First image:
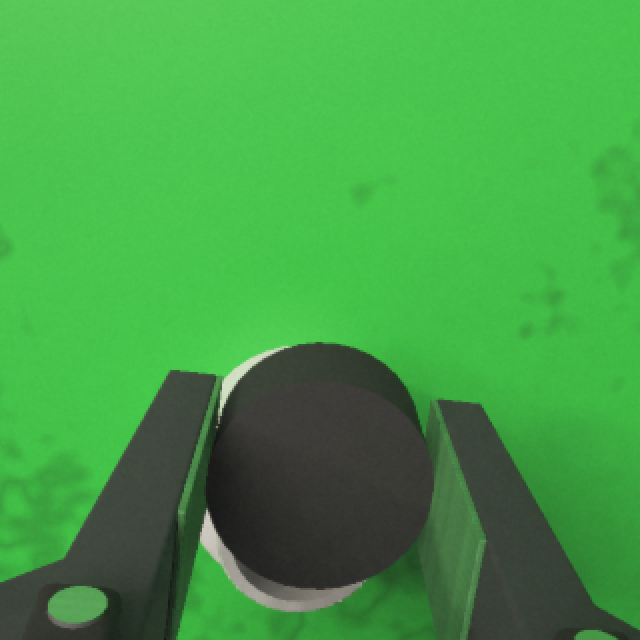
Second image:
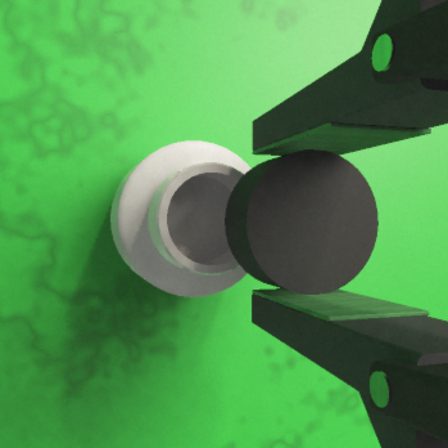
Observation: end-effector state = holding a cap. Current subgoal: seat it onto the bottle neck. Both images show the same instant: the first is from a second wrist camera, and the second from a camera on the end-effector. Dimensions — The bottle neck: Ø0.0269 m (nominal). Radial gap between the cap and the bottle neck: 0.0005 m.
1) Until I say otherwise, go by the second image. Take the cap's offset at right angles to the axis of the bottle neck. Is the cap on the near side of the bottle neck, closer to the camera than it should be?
No
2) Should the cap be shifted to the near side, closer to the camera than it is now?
Yes
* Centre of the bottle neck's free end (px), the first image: (299, 541)
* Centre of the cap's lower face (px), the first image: (319, 437)
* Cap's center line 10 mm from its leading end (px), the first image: (320, 468)
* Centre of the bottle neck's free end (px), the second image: (212, 218)
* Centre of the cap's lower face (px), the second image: (285, 222)
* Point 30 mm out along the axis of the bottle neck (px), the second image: (257, 217)
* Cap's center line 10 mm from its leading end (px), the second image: (303, 222)
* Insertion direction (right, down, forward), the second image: [-0.29, -0.02, 0.96]
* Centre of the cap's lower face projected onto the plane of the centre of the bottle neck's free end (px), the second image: (285, 222)
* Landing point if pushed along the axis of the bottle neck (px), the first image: (319, 436)
